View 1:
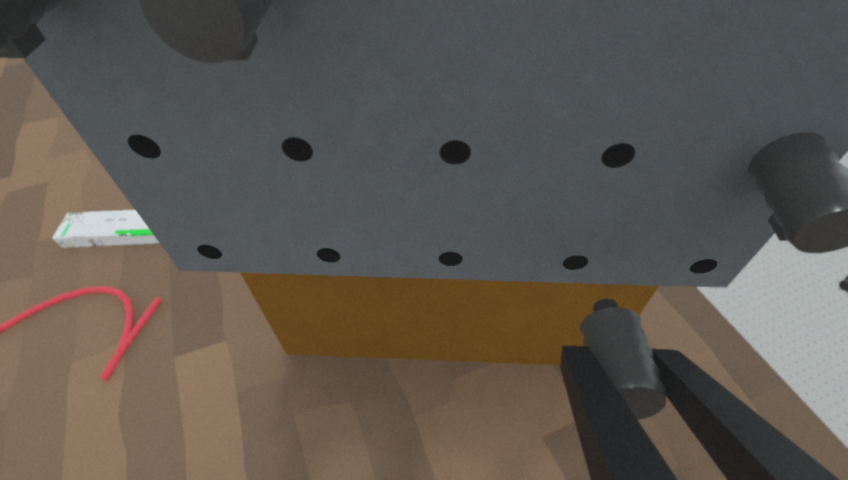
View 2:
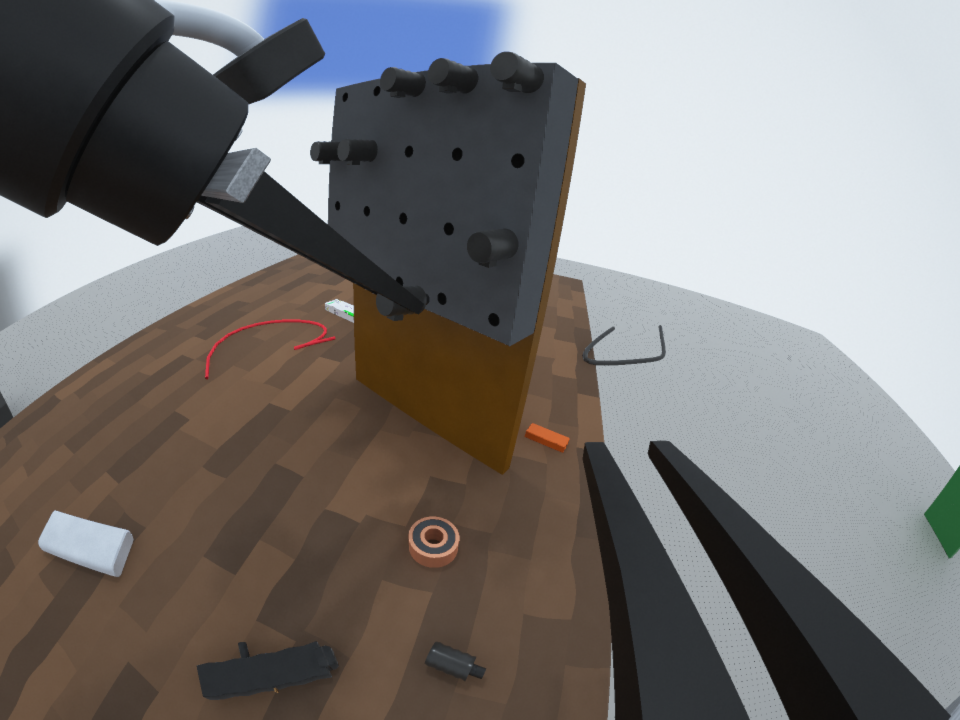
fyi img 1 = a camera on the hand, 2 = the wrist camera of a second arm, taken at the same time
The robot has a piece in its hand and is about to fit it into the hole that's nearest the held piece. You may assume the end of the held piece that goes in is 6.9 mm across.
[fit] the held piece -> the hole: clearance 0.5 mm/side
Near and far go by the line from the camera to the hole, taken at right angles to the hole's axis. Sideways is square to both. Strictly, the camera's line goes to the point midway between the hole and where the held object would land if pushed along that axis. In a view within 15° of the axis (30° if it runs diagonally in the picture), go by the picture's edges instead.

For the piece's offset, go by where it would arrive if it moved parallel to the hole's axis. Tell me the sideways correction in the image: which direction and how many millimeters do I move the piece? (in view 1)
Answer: Left, 6 mm

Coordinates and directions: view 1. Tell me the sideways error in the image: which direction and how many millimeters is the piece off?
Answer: Right, 6 mm

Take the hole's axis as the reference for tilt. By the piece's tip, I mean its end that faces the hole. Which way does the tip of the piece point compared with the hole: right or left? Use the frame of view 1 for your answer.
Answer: Left

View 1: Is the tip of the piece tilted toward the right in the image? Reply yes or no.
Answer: no

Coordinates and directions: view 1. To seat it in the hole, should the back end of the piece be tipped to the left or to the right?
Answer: left

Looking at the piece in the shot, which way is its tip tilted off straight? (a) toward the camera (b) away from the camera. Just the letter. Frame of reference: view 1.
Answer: b

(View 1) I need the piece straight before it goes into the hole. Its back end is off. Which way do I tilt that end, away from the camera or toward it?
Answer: Away from the camera.

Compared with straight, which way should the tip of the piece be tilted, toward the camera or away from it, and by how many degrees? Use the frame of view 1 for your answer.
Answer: Toward the camera, 10.3°

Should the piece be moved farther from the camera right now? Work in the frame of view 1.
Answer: Yes
